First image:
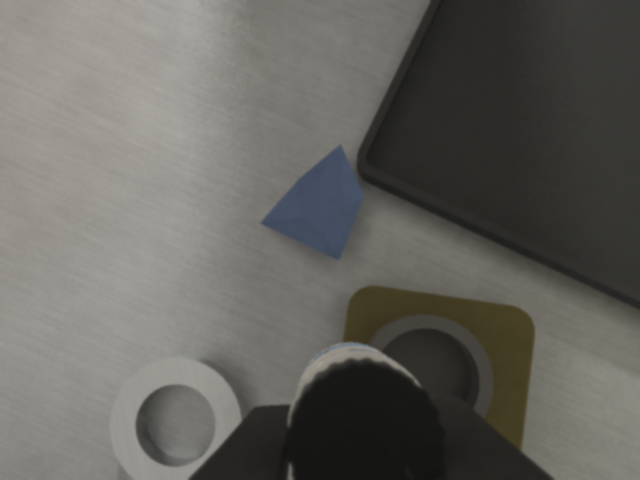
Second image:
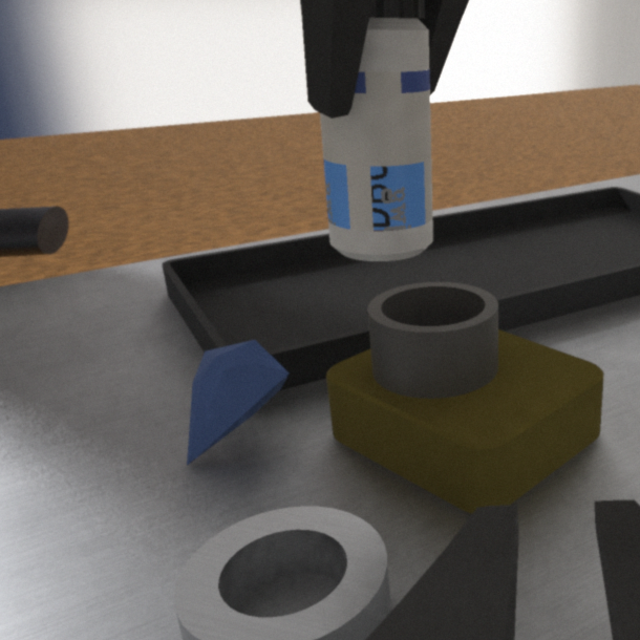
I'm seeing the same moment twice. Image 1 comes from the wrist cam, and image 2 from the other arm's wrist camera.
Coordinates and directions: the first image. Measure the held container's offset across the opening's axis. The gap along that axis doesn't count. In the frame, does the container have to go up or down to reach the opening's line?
It has to go up in the frame.
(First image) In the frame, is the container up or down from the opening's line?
It's down from the line in the frame.
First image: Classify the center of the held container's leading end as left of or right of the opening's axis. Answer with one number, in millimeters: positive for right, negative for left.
-18
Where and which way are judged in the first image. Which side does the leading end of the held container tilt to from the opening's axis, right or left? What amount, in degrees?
left, 2 degrees
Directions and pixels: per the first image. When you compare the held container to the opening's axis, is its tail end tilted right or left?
right
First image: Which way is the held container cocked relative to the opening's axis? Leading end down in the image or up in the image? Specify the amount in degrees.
0 degrees
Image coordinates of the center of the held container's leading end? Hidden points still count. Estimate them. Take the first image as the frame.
x=350, y=393
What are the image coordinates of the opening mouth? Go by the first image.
x=426, y=381
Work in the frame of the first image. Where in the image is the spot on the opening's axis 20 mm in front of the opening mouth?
x=436, y=391
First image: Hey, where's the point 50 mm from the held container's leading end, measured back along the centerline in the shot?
x=362, y=434
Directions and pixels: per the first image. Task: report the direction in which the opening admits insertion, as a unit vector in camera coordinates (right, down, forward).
[0.05, 0.10, 0.99]
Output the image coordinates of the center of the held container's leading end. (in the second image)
x=382, y=249
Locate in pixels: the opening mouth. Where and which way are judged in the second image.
x=433, y=305
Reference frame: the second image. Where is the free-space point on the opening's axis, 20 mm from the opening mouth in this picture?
x=430, y=224
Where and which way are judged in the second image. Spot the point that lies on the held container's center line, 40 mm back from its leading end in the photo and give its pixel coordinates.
x=372, y=45
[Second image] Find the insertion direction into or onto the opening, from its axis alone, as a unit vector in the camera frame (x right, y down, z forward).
[-0.01, 0.91, 0.42]
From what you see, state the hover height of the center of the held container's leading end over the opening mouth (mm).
19 mm
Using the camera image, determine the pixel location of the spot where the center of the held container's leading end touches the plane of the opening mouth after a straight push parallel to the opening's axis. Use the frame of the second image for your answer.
x=388, y=331
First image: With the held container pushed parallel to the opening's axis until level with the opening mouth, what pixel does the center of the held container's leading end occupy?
x=350, y=384
